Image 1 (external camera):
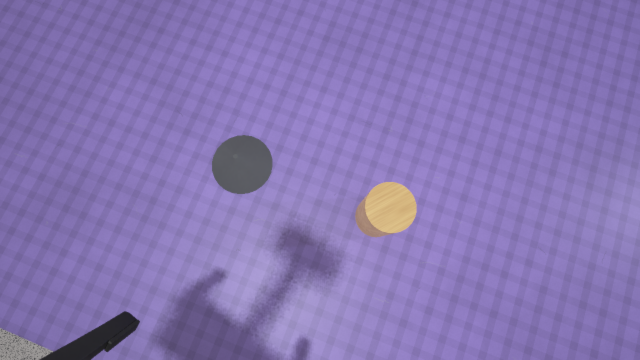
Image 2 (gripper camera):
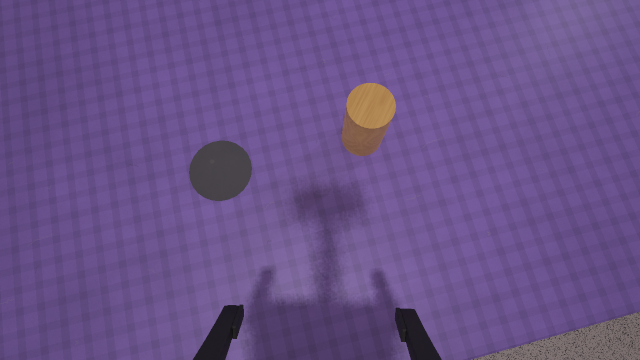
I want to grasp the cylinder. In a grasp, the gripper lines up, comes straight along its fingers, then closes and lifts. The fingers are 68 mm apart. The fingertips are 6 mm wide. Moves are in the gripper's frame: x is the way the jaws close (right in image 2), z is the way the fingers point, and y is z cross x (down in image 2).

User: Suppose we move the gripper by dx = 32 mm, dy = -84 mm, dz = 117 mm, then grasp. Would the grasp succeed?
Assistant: Yes

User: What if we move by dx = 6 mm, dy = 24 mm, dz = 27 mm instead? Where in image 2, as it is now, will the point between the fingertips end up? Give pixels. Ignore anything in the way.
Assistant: [330, 319]

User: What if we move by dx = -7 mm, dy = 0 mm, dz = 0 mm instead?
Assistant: [304, 311]

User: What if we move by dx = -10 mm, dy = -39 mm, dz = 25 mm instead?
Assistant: [300, 210]

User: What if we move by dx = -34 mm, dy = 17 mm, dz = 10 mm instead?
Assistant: [249, 327]

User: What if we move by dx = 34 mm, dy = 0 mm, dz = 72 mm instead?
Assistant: [374, 242]

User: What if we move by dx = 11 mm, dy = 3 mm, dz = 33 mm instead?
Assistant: [340, 279]

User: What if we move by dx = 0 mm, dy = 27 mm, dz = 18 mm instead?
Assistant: [319, 336]
